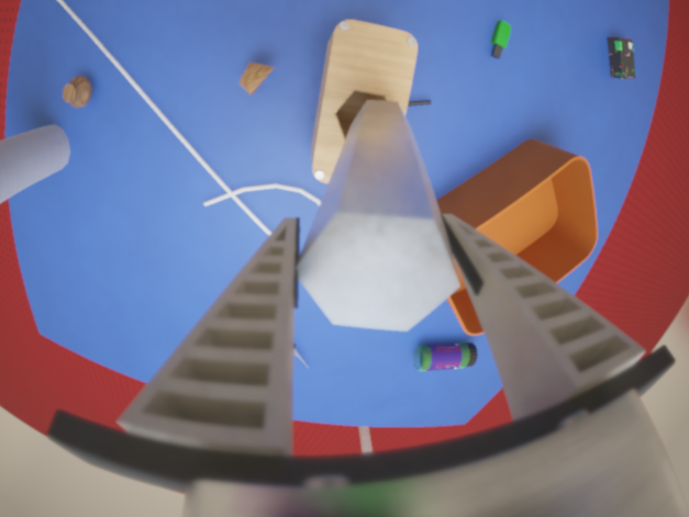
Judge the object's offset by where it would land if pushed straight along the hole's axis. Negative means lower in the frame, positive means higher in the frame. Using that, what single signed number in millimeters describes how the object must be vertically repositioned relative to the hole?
+4 mm
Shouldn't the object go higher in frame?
Yes
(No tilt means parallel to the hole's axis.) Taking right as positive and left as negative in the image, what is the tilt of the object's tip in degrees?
13°
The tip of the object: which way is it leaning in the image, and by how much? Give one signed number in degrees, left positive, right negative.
-13°
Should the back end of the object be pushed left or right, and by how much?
Right, 13°
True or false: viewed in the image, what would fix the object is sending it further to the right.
False
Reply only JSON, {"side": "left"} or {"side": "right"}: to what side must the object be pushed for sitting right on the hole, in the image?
{"side": "left"}
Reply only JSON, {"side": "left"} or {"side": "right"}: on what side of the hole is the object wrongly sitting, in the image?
{"side": "right"}
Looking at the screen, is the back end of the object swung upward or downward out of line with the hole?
downward
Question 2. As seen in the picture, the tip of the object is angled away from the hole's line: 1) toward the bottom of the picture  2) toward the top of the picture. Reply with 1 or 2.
2
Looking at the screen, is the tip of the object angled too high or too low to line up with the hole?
Too high
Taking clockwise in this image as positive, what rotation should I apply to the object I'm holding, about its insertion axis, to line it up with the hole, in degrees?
+9°
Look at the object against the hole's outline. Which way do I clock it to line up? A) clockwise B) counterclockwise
A
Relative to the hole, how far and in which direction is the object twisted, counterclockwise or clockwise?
It's twisted 9° counterclockwise.
